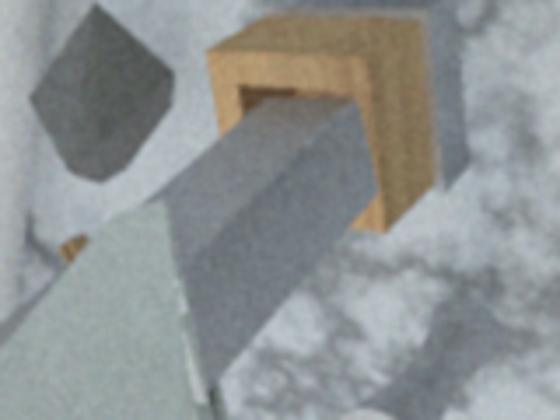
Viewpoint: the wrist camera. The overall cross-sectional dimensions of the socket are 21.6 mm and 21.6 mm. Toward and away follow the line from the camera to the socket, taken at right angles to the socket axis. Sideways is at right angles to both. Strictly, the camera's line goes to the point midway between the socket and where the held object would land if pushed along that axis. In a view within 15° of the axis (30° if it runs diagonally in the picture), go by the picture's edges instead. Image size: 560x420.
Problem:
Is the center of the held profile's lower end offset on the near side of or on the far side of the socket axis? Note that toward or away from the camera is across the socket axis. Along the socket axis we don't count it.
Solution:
near side
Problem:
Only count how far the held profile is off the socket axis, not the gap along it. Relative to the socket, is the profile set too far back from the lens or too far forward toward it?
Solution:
Too far forward toward the lens, 5.5 mm.
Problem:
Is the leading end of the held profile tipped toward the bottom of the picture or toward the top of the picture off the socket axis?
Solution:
up
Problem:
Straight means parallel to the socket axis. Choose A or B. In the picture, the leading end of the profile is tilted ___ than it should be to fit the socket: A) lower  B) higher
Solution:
B
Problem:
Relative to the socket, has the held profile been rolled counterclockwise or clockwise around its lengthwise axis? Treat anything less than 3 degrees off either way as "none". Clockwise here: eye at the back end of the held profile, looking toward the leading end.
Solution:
counterclockwise
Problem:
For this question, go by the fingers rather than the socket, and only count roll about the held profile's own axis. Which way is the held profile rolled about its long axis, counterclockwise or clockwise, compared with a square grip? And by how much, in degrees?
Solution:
0 degrees
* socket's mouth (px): [292, 140]
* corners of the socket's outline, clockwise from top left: [236, 84], [336, 90], [350, 199], [252, 186]
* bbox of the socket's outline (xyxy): [236, 84, 350, 199]
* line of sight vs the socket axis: 39 degrees
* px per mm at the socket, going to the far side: 4.1
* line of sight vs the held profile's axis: 39 degrees
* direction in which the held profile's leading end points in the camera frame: [0.54, -0.42, 0.73]
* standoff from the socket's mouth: 1.9 mm
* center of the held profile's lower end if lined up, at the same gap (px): [287, 144]
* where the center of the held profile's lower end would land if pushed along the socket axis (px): [324, 143]
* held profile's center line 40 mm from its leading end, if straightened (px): [195, 247]
